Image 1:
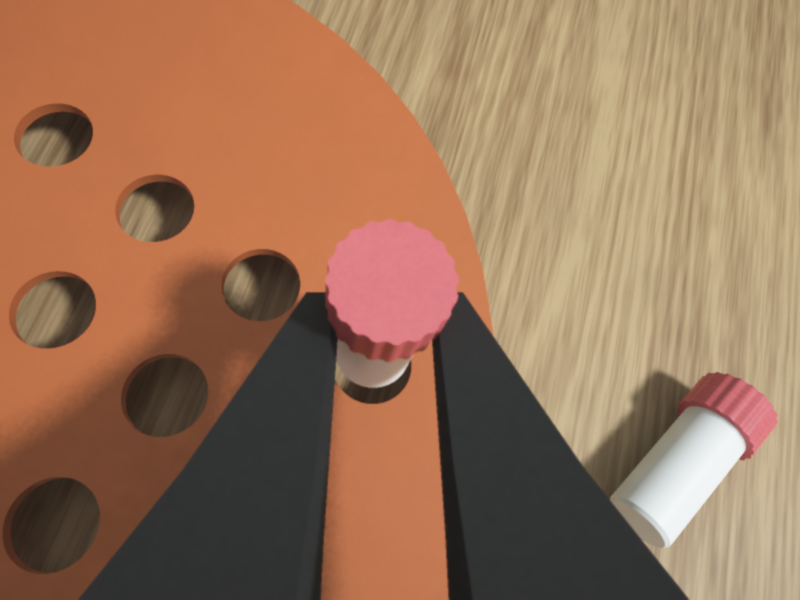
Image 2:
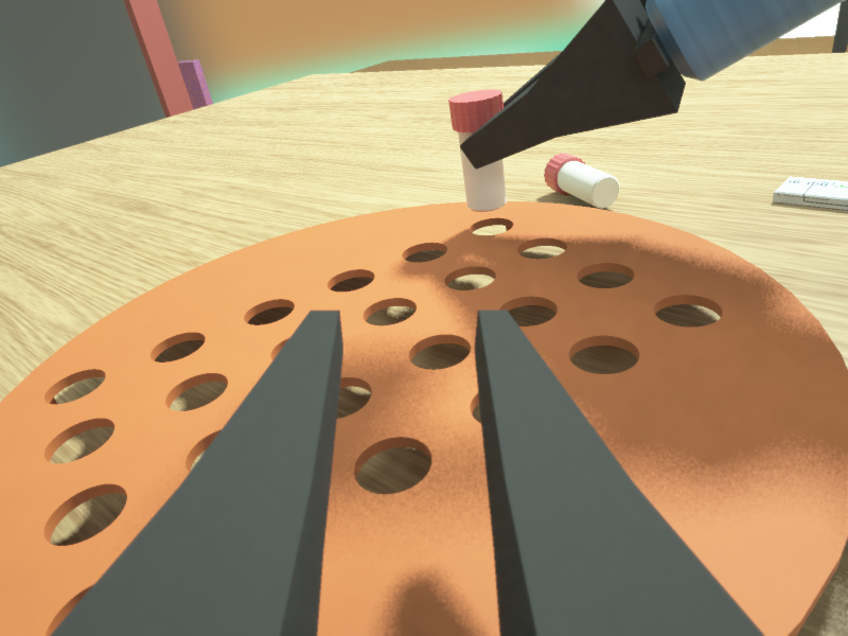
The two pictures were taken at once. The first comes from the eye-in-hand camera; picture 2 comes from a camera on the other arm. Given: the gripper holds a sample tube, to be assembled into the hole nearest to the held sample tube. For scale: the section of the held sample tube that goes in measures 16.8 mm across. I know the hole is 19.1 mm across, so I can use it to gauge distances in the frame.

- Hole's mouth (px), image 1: [372, 364]
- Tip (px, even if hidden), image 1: [372, 351]
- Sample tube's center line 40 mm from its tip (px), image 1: [389, 290]
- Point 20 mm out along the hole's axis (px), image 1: [379, 342]
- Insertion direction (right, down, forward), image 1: [-0.11, 0.33, 0.94]
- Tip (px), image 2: [487, 205]
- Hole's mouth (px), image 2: [491, 226]
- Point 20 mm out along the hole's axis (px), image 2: [486, 182]
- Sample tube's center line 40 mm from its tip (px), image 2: [476, 108]
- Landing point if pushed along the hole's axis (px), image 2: [489, 227]
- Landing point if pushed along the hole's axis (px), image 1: [369, 361]

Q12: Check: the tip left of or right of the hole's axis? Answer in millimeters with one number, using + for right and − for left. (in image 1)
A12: -0.7

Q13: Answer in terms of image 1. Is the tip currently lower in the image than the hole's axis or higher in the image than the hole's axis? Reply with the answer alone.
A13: Higher

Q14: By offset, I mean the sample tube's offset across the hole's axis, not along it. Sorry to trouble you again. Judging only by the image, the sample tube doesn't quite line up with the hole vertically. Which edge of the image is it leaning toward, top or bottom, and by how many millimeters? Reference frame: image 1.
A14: Top, 0.6 mm

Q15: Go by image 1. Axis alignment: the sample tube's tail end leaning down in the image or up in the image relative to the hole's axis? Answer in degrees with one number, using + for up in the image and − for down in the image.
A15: 0
